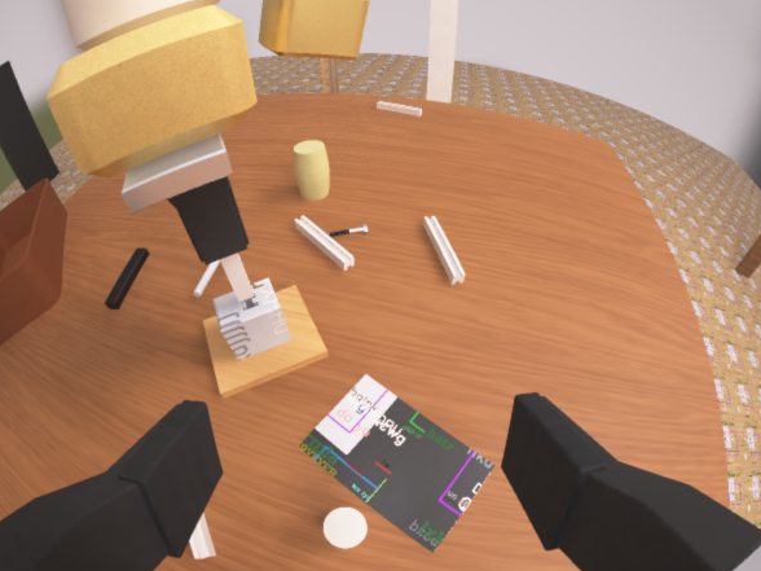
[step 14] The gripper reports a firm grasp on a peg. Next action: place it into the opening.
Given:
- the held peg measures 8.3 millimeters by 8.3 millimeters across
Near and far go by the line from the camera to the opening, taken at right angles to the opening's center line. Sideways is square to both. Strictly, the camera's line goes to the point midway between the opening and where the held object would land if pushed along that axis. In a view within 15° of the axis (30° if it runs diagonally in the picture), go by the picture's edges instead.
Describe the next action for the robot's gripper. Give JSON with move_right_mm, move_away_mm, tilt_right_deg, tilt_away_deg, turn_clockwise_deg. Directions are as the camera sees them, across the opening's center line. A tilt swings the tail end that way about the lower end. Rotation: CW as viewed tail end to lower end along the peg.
{"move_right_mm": 0.0, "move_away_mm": 0.0, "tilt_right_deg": 0, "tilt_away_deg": 0, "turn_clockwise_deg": 0}
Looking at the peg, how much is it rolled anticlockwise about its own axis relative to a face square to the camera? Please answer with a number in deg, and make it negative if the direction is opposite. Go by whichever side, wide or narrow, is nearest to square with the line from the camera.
-4
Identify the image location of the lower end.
(245, 293)
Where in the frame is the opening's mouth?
(248, 302)
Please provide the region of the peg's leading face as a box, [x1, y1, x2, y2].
[236, 285, 253, 301]
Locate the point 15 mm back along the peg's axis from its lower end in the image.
(236, 273)
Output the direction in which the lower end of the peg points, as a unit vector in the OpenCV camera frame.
[0.05, 0.60, 0.80]
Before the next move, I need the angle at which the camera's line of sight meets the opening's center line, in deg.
42
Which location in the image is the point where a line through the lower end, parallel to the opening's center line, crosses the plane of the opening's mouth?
(248, 301)
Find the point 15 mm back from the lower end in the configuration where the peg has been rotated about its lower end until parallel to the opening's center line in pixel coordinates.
(236, 273)
